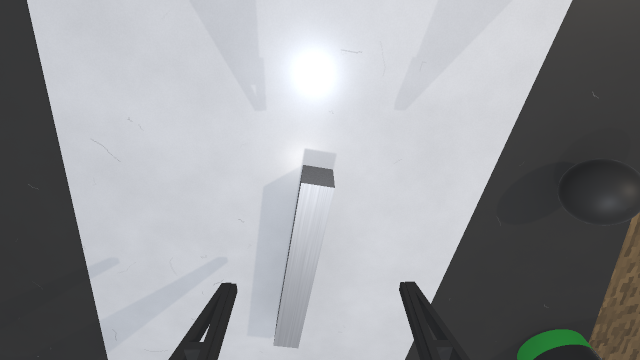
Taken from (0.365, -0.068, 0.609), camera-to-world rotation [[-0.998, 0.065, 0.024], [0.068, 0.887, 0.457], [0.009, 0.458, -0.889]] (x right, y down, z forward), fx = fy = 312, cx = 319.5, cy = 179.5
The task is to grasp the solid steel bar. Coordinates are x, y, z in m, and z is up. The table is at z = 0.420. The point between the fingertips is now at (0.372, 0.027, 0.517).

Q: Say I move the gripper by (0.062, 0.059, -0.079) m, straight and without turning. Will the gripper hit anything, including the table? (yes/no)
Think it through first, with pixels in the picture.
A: Path of the gripper's tip: (318, 286) to (236, 266)
Height above the table: 0.097 m to 0.017 m
After 0.105 m, a finger hits the solid steel bar at (289, 265).
Answer: yes
